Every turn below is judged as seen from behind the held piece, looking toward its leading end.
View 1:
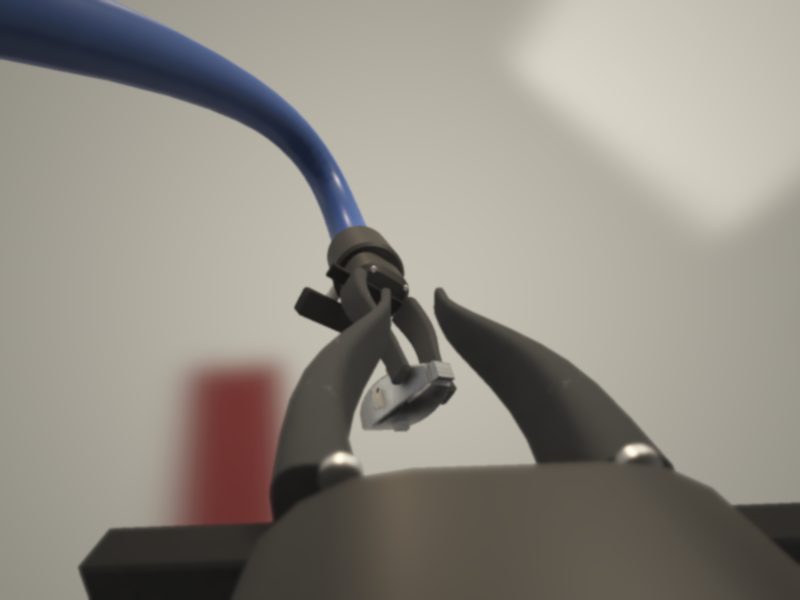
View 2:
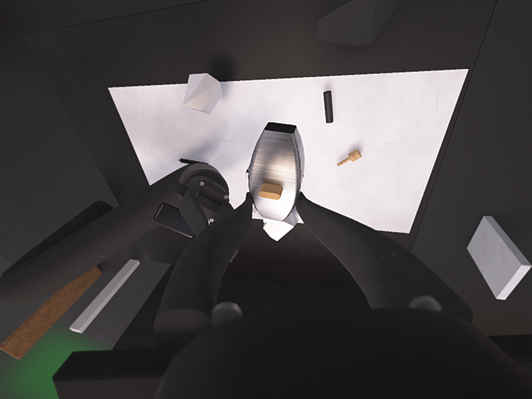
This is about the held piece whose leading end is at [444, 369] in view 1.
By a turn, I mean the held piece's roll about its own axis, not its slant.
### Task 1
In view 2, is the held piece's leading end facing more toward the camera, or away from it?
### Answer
Away

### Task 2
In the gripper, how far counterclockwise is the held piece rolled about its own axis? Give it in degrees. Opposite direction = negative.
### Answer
-16

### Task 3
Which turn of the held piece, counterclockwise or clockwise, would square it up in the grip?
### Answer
Counterclockwise
